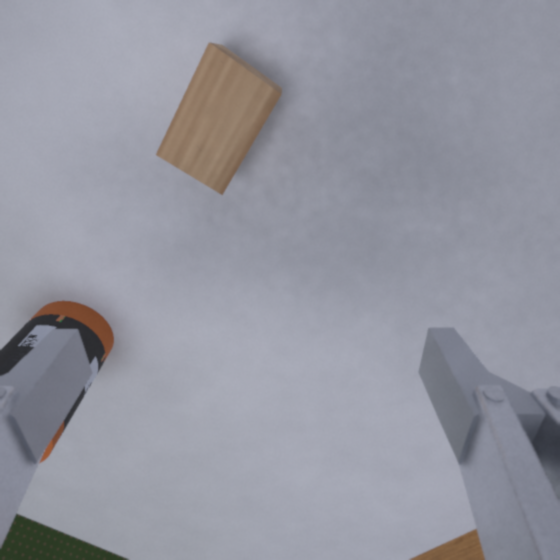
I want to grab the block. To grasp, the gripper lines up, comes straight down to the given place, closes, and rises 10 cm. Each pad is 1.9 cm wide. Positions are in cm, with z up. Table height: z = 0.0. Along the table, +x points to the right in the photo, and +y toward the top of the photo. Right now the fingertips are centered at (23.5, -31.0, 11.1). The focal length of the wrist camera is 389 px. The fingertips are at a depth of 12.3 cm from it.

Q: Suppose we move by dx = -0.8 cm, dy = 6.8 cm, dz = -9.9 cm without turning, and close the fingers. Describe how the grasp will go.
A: It's held firmly, and lifts cleanly.

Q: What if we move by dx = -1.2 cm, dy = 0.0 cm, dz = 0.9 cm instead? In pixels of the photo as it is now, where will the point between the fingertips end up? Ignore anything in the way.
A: (211, 371)

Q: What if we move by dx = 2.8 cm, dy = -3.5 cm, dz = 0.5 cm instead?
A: (335, 438)

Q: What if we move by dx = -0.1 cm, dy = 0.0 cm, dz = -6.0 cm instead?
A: (259, 264)

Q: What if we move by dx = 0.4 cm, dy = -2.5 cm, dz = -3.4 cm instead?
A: (269, 345)

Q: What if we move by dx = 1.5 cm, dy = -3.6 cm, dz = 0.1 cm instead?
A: (298, 430)

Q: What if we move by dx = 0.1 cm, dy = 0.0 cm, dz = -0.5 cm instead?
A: (256, 341)

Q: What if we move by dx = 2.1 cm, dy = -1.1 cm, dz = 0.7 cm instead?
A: (318, 395)
